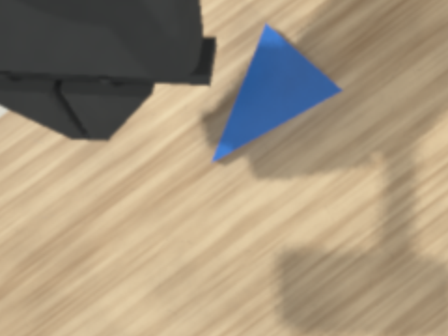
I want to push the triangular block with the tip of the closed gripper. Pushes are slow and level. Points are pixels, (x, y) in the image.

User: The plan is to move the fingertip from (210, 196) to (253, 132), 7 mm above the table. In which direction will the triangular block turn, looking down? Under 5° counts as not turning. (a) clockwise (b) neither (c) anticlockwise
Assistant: a
